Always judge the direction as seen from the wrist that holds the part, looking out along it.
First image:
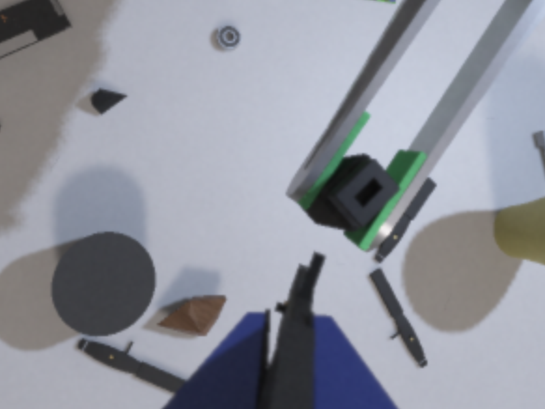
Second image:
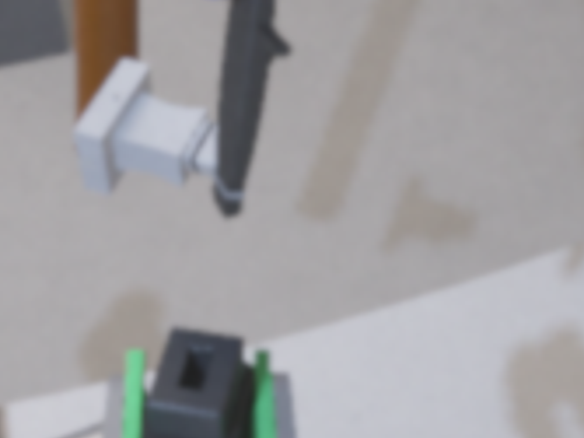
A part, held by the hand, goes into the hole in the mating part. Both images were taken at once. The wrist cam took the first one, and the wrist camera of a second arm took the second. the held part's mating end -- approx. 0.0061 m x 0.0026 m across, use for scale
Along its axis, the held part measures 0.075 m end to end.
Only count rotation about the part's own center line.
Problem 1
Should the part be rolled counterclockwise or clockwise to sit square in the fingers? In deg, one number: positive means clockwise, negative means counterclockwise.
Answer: -17.3
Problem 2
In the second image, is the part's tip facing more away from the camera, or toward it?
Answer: Away
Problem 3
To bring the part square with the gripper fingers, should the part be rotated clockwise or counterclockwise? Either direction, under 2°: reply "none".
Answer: Counterclockwise
